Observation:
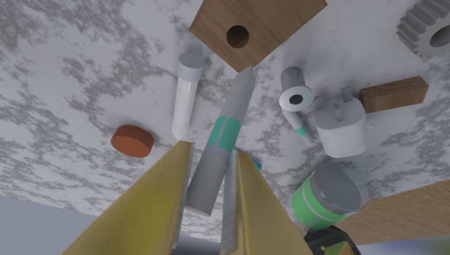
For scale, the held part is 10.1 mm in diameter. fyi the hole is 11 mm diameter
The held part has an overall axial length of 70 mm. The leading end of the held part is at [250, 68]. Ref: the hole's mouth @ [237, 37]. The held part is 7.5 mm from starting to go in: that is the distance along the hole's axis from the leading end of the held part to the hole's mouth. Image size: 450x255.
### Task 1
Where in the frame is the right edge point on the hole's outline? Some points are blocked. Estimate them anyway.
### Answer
[249, 37]

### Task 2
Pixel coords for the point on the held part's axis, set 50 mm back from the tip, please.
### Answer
[216, 156]

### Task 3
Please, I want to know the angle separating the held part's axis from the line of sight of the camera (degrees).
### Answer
41 degrees

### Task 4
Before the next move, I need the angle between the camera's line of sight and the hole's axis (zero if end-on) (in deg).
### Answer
25 degrees

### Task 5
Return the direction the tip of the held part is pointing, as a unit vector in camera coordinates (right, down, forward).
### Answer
[0.31, -0.81, 0.50]

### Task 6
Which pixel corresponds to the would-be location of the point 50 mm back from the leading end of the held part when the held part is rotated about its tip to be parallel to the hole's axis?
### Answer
[247, 152]

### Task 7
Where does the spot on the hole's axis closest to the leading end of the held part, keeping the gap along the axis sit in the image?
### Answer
[236, 44]

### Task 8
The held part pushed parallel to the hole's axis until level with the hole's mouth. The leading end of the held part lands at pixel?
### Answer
[250, 60]

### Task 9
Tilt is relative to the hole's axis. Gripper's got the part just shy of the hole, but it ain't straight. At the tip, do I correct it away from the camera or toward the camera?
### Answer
Away

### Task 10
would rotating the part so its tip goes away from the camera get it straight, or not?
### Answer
yes

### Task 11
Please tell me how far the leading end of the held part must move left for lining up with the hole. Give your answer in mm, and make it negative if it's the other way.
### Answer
7

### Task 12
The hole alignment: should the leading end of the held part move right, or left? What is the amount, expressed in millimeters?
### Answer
Left, 7 mm

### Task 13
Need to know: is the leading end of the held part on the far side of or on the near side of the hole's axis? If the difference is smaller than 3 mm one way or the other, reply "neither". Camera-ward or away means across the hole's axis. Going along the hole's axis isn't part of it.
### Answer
Far side

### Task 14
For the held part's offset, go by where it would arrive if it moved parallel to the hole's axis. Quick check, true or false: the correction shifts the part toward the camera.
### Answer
True
